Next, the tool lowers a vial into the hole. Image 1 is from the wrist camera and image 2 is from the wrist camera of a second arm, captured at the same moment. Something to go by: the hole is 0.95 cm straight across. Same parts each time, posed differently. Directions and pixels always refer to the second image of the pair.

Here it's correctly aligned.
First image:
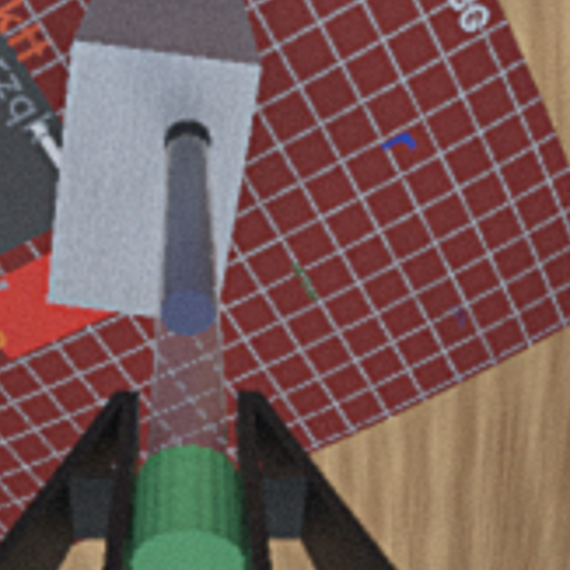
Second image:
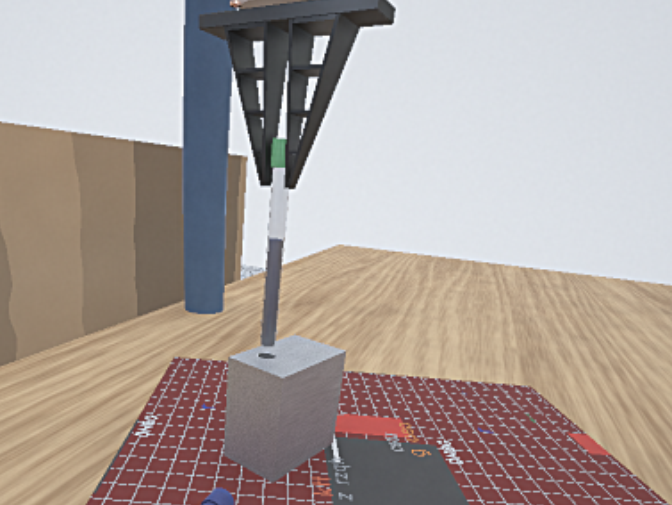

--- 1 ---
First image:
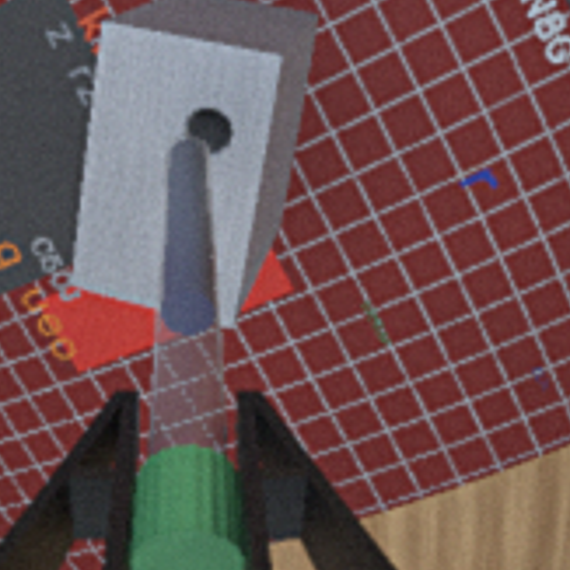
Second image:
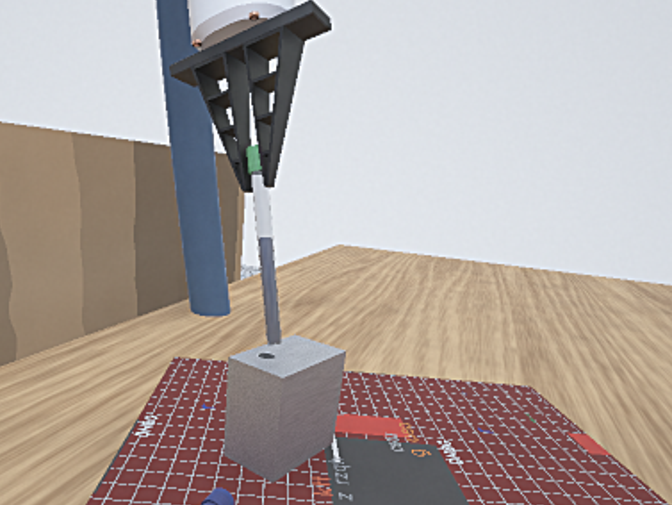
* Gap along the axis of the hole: 7 mm

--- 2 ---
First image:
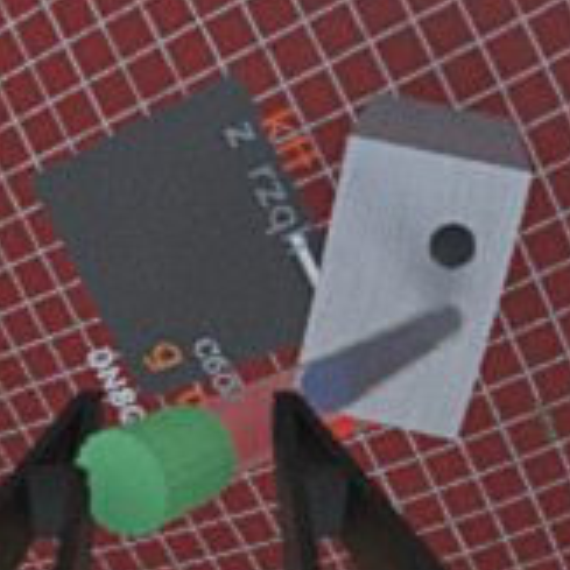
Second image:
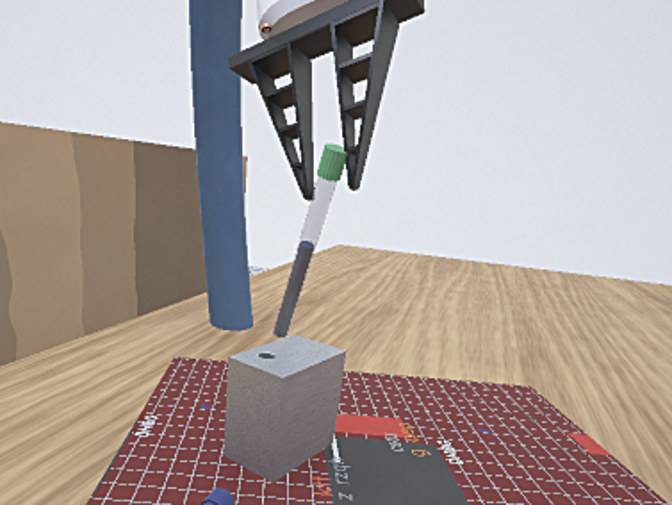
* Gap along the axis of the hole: 9 mm

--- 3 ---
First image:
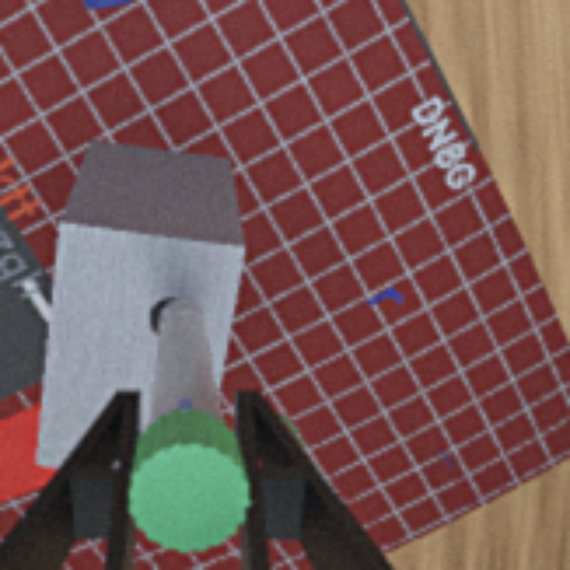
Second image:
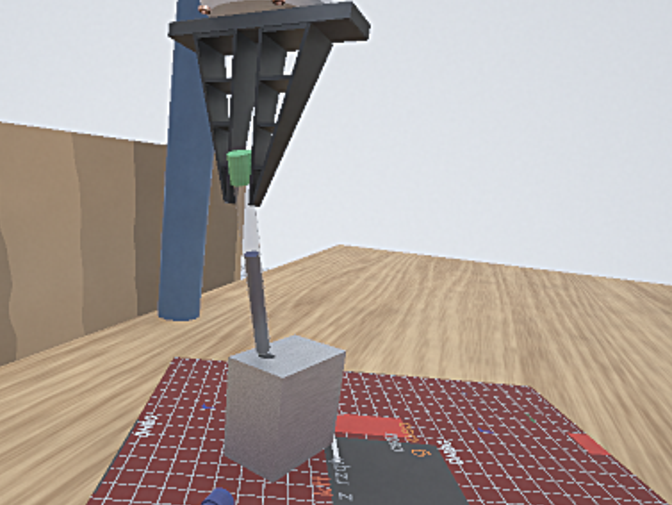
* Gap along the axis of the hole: 2 mm

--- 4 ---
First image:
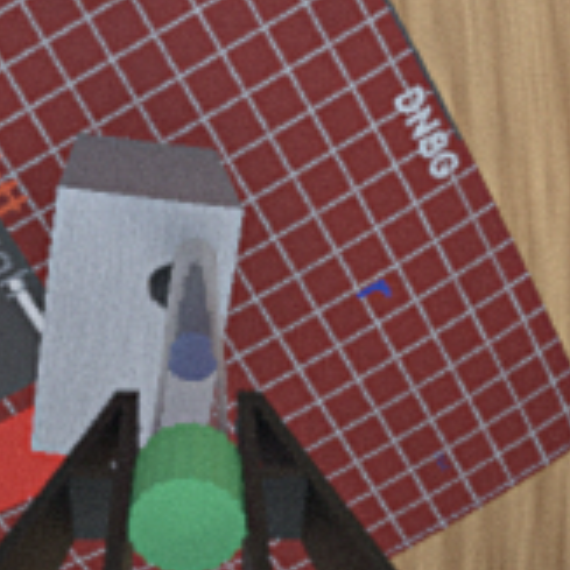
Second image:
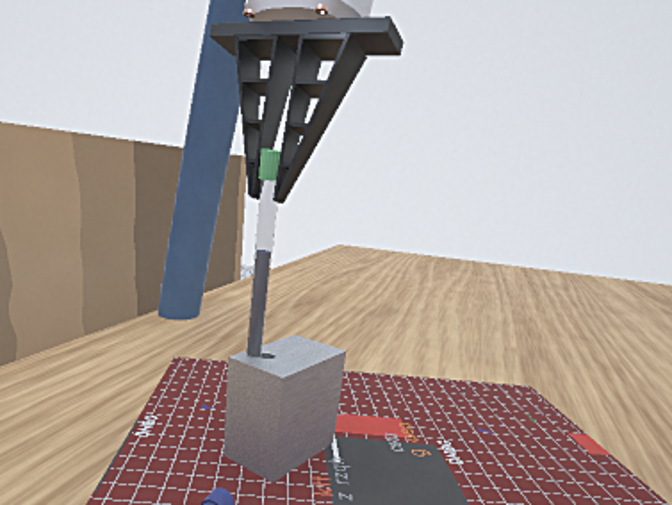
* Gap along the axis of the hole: 1 mm

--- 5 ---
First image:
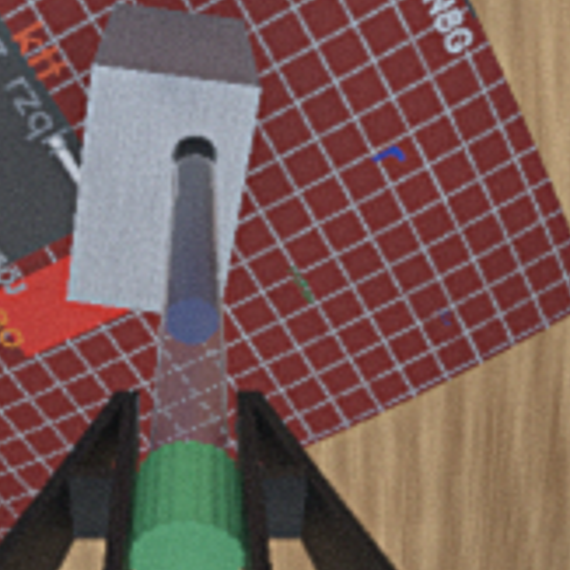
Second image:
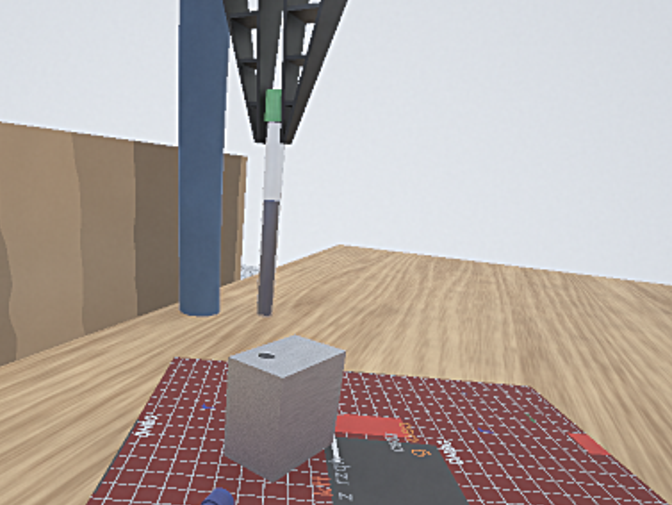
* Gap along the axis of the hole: 24 mm
